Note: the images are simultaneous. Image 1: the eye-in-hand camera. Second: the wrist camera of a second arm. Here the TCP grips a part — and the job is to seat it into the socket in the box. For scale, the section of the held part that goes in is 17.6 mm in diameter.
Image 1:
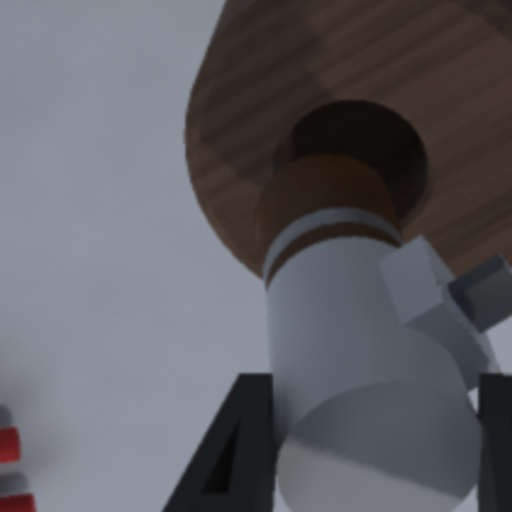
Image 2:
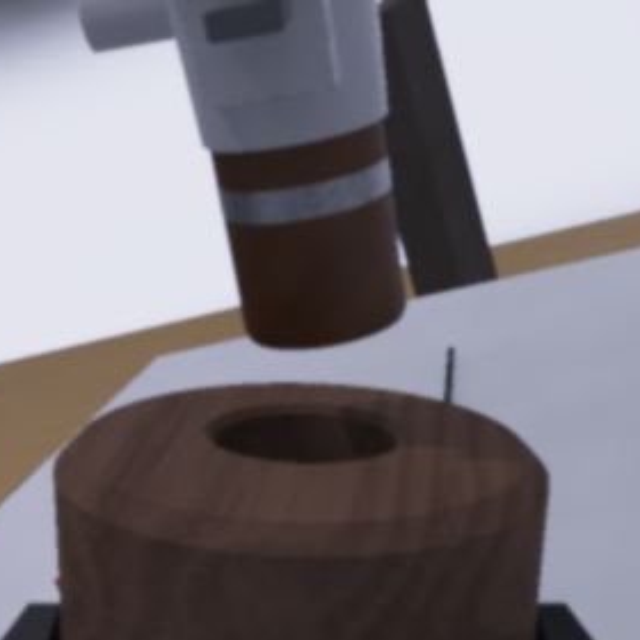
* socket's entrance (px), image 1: (354, 171)
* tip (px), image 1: (322, 210)
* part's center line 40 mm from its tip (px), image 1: (370, 414)
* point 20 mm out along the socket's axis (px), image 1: (346, 241)
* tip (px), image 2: (326, 322)
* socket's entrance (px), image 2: (305, 431)
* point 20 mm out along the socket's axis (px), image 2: (310, 244)
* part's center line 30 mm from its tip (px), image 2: (276, 27)
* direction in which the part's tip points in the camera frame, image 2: [0.17, 0.88, 0.45]
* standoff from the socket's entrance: 11.3 mm
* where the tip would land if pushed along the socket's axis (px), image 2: (323, 424)
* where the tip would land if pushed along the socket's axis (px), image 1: (328, 172)
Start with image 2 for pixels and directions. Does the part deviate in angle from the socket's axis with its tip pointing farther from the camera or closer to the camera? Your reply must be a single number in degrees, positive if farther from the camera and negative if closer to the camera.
5
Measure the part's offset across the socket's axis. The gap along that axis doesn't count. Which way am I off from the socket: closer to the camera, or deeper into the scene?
Deeper into the scene.
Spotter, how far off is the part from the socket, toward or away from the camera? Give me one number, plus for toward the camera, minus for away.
-2.9 mm
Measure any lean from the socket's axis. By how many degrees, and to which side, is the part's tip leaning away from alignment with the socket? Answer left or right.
11 degrees, right
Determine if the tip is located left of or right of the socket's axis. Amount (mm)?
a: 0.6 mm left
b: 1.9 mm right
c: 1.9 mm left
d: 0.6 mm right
b
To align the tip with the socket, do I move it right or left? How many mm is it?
left, 1.9 mm
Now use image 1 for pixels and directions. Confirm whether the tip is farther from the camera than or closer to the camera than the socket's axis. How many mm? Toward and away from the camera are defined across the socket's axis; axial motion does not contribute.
farther, 0.7 mm
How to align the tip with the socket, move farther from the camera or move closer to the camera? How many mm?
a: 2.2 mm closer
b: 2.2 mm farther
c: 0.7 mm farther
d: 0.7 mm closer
d
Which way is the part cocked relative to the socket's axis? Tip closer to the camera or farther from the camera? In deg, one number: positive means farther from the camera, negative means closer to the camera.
-4
